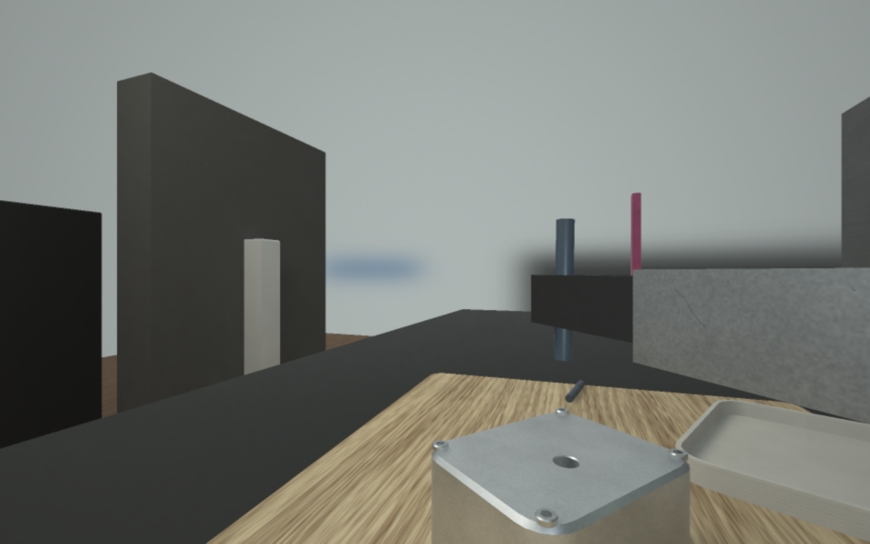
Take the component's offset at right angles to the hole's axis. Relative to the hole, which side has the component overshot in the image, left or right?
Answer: Left
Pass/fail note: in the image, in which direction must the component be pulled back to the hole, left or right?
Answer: Right
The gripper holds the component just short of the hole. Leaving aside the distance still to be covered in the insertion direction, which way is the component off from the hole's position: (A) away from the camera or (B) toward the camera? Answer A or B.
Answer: A
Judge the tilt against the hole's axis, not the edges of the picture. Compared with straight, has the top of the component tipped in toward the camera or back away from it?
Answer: It has tipped 3 degrees back away from the camera.
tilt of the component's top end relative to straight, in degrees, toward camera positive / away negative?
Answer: -3°
